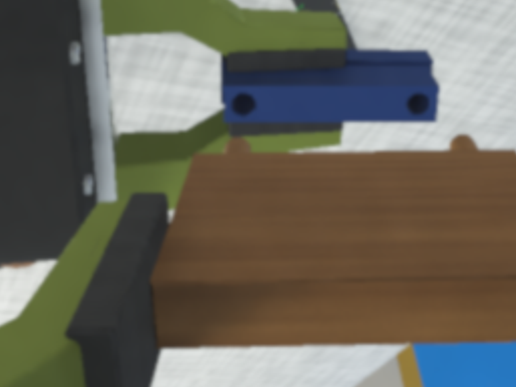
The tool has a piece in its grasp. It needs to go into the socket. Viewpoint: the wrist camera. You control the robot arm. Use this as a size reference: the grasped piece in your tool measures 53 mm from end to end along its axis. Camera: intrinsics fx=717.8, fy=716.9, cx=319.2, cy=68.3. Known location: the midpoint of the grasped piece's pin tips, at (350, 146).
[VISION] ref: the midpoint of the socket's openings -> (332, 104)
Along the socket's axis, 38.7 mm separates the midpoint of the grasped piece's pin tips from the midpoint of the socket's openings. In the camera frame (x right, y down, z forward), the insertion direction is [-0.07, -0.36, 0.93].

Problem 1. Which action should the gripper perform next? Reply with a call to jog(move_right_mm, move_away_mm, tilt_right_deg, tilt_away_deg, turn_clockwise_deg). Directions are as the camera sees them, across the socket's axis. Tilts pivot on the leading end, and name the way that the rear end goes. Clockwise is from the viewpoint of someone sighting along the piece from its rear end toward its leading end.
jog(-1.9, 7.8, 2, 4, 2)
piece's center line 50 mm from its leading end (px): (373, 299)
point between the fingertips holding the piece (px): (365, 244)
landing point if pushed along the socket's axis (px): (333, 75)
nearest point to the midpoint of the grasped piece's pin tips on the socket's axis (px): (348, 181)
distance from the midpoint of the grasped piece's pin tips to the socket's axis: 8.1 mm
